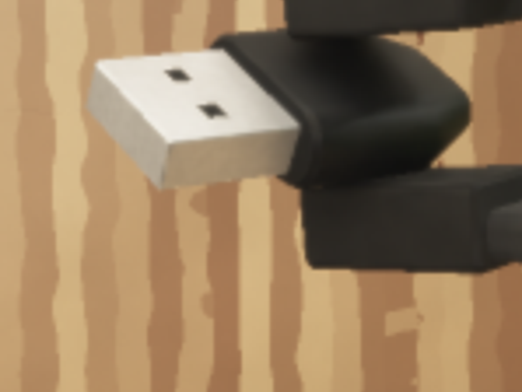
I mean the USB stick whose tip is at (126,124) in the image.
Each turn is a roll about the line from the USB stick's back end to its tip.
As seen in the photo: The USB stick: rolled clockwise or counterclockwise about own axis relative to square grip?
Clockwise
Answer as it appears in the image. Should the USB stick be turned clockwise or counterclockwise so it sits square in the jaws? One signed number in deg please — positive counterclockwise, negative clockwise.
31
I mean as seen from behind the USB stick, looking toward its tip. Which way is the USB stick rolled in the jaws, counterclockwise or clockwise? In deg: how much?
31° counterclockwise
